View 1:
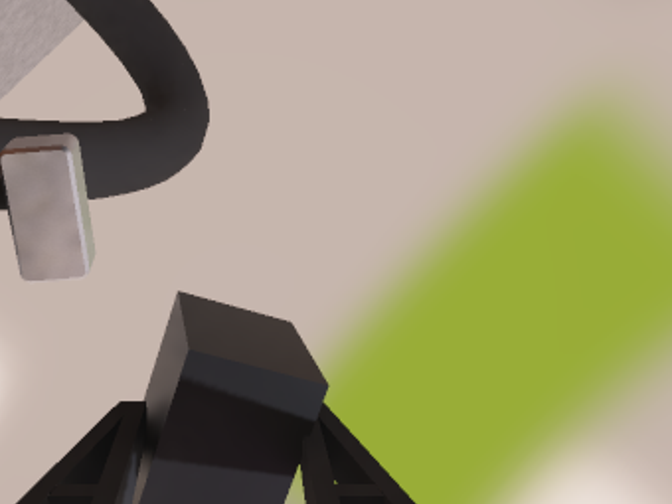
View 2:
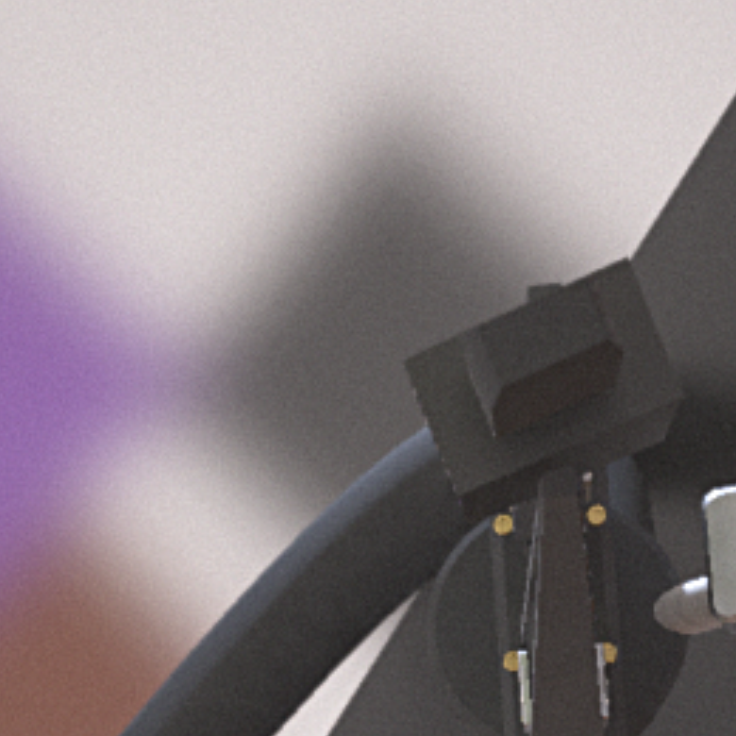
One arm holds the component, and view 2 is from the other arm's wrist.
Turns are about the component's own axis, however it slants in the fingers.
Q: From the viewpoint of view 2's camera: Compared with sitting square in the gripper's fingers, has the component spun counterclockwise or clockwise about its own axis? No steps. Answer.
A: counterclockwise
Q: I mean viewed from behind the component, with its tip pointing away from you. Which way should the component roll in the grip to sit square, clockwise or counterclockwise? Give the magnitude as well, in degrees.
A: counterclockwise, 18°
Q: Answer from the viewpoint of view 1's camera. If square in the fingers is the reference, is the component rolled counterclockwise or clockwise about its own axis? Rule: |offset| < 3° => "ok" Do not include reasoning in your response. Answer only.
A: clockwise
